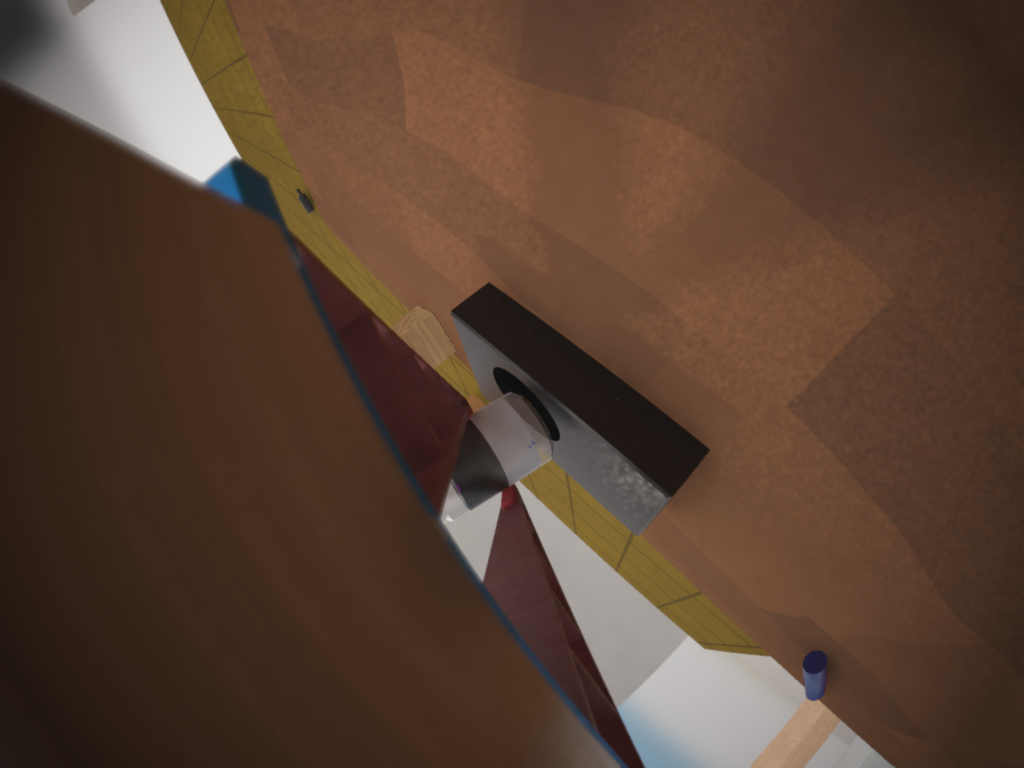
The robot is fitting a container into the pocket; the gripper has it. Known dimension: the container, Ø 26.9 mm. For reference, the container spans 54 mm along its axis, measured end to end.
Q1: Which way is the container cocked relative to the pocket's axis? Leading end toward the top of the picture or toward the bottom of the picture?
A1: Down
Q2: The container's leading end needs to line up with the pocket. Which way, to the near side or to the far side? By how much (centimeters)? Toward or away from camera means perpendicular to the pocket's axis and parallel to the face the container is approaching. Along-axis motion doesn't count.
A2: 1.01 cm to the far side
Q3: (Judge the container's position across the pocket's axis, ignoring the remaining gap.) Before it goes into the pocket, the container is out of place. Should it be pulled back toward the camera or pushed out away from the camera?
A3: Pushed out
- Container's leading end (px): (533, 423)
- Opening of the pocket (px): (525, 405)
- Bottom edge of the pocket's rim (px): (557, 440)
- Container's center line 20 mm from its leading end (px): (483, 454)
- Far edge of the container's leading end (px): (526, 429)
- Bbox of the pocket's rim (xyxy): [493, 367, 560, 441]
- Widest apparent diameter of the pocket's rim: 97 px
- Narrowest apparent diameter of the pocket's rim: 25 px
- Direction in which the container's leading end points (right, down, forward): [0.83, -0.48, 0.29]
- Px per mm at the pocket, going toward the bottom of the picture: 2.7
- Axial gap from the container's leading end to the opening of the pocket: 0.51 cm
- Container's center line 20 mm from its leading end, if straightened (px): (489, 463)
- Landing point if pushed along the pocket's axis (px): (543, 414)
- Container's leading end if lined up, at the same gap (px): (515, 414)
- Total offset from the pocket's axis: 1.21 cm
